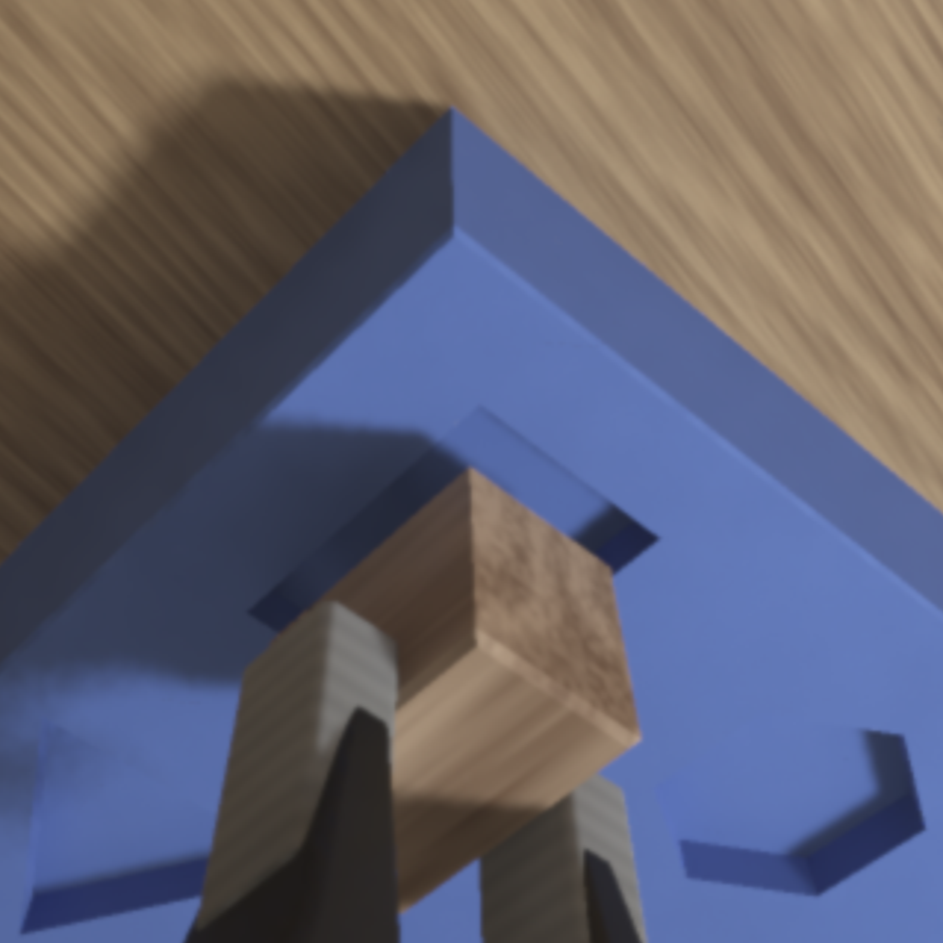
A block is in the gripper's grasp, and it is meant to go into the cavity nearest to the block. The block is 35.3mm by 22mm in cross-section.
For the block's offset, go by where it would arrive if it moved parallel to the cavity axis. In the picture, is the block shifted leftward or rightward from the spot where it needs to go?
It's shifted leftward.

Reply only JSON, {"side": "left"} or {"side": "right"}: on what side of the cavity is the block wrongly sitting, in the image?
{"side": "left"}

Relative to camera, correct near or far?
Far
